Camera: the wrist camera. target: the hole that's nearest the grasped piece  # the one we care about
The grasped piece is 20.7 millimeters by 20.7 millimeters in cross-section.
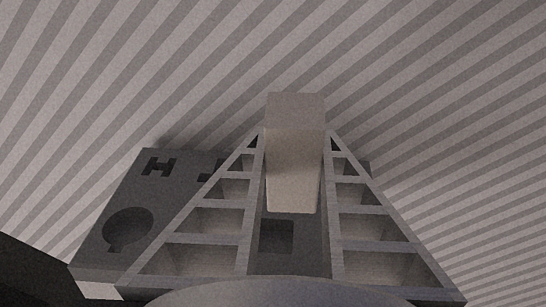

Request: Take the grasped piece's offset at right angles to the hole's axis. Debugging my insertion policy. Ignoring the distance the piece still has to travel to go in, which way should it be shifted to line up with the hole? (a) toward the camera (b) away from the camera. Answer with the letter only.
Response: b
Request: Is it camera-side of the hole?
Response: Yes.
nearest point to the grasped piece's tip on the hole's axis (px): (272, 186)
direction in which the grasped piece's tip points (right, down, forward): [-0.01, 0.74, 0.68]
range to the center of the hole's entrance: 18.4 cm
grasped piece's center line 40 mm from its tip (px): (294, 124)
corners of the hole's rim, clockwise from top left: (254, 217), (294, 220), (292, 254), (249, 251)
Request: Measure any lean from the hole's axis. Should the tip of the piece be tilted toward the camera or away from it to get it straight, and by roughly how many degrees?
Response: Toward the camera, 6°
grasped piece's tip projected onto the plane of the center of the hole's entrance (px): (289, 241)
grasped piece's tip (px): (292, 193)
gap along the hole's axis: 34.8 mm
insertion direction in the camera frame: [-0.02, 0.80, 0.60]
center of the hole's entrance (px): (272, 235)
